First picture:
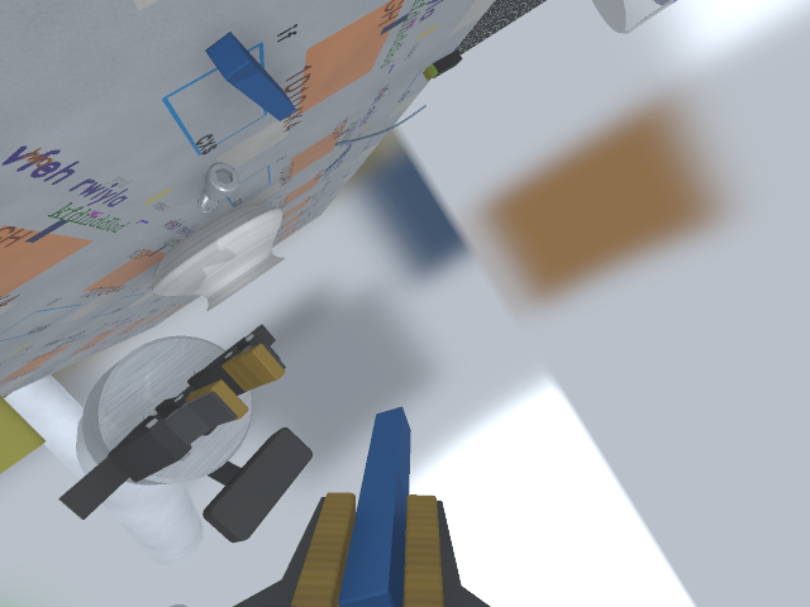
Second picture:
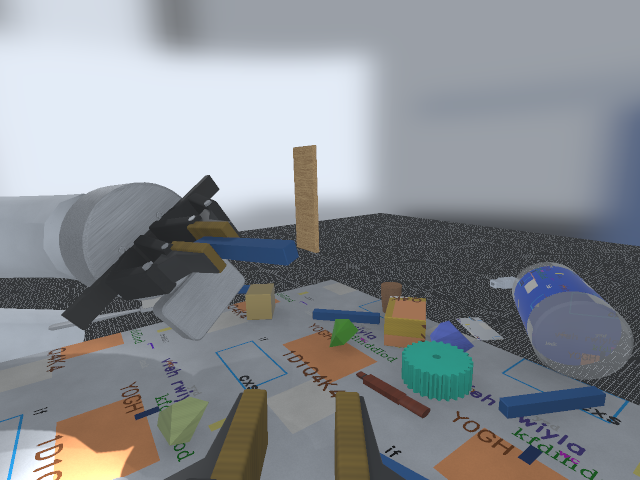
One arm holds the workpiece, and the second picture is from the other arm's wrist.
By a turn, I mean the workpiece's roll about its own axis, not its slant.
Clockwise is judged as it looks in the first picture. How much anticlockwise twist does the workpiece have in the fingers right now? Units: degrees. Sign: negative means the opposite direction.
+19

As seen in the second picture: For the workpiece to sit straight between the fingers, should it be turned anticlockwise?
Yes
